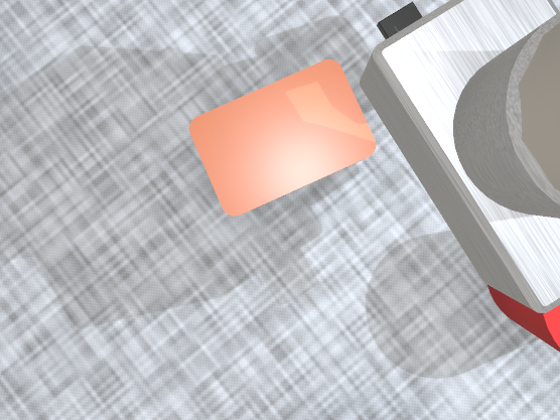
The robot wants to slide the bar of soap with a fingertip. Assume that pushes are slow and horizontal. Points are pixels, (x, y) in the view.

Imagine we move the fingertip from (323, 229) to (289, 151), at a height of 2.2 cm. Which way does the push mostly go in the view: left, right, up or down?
up

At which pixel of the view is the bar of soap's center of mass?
(283, 138)

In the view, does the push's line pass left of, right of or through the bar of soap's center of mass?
Through it

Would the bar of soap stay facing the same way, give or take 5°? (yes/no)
yes
